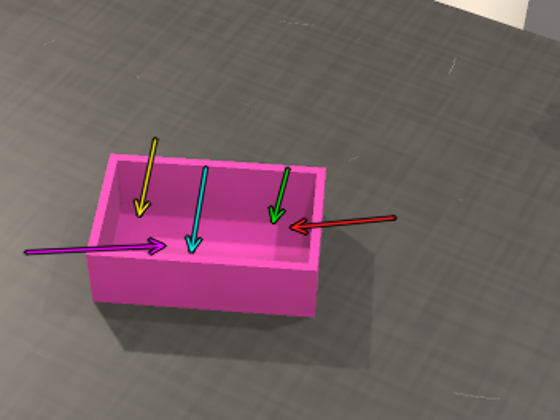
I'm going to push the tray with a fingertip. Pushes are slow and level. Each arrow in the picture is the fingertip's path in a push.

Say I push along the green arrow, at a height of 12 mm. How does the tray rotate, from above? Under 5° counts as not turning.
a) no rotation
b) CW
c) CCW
b
